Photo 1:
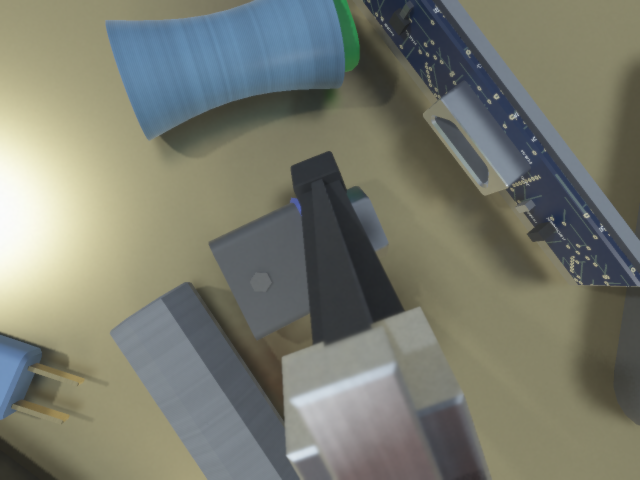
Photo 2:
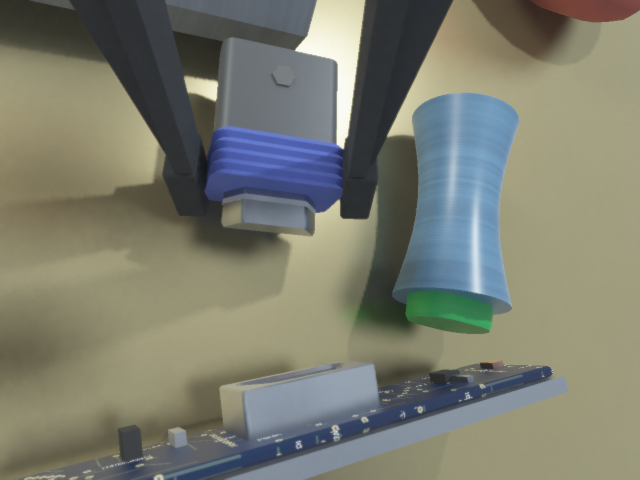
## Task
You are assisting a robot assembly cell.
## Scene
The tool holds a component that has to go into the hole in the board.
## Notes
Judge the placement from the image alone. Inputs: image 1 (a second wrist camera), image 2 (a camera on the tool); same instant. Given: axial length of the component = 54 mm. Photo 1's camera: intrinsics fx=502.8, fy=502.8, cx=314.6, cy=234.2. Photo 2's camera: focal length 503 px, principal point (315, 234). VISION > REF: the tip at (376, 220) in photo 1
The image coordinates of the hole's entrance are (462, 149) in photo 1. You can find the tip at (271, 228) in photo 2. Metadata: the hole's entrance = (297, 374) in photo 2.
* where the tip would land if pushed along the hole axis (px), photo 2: (290, 374)
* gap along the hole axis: 40 mm
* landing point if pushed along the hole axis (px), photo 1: (460, 153)

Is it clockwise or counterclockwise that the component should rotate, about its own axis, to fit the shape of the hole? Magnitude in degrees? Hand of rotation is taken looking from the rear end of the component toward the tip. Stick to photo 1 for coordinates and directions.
counterclockwise, 10.6°

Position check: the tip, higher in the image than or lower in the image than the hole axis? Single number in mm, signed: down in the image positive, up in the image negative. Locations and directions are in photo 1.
1

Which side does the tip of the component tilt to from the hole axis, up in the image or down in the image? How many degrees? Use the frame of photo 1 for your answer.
down, 11.7°

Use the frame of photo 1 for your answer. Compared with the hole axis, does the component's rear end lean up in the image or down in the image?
up
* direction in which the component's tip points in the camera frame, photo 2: [-0.02, 0.96, -0.27]
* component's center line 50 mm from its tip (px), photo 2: (279, 71)

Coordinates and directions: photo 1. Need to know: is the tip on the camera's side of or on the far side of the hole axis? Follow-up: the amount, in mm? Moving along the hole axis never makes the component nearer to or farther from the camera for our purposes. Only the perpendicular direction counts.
far side, 3 mm
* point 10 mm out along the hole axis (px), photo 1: (441, 166)
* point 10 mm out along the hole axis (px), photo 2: (292, 335)

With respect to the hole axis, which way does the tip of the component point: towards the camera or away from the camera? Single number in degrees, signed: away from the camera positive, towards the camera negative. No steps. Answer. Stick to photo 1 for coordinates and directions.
-0.7
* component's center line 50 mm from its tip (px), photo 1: (243, 285)

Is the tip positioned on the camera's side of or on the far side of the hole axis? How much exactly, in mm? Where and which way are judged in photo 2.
far side, 2 mm

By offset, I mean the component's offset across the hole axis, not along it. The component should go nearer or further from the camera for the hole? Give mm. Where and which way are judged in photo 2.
Nearer, 2 mm.
